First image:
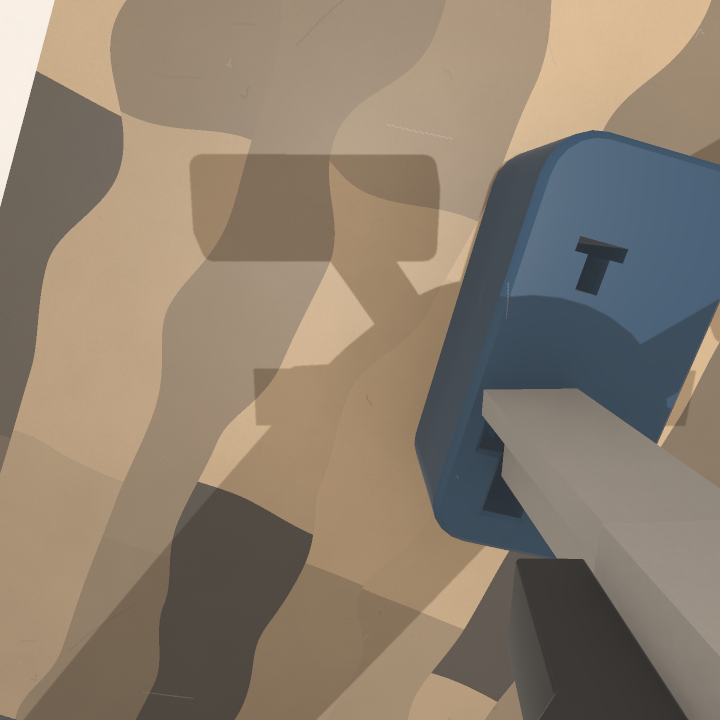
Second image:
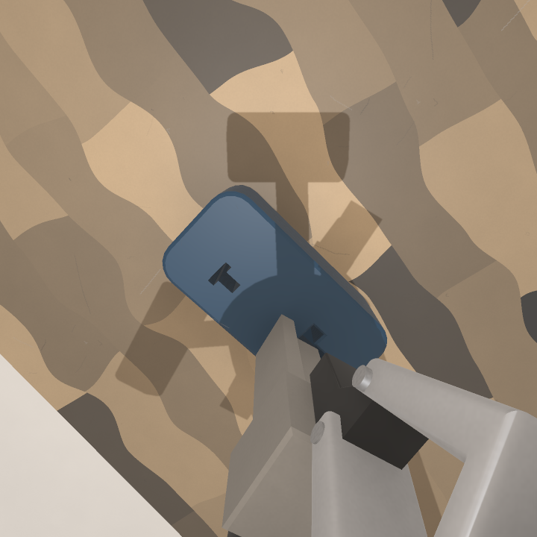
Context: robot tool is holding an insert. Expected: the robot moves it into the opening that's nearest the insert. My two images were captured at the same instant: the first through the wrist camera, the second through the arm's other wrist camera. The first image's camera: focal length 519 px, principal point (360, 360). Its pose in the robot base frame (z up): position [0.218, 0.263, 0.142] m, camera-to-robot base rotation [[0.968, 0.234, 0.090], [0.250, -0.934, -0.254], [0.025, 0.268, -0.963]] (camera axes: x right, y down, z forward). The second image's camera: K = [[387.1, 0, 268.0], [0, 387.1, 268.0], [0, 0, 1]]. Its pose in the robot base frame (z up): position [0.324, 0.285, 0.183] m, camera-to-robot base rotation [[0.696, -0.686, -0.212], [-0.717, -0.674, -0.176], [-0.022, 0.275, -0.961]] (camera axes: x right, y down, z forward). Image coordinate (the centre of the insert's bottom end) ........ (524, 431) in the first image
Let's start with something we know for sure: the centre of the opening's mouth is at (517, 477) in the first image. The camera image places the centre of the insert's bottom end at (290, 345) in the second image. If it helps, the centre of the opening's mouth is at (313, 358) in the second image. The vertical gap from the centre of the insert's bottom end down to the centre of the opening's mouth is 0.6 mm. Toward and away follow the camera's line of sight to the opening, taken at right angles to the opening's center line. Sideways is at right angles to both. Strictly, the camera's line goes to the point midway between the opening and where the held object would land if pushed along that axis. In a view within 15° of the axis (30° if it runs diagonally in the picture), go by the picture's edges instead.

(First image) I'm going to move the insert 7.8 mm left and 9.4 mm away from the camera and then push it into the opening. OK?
Not yet. Swing the insert's tail end 2° toward the camera, pivoting on its tip. Roll it 14° clockwise, as seen from its tail end. Then make that move, and push it straight in.
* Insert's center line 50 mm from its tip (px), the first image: (653, 573)
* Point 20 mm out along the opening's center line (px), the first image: (547, 523)
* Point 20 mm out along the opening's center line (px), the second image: (317, 384)
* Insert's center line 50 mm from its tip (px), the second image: (300, 415)
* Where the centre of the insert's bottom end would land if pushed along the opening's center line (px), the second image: (290, 345)
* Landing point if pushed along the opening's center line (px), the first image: (523, 430)
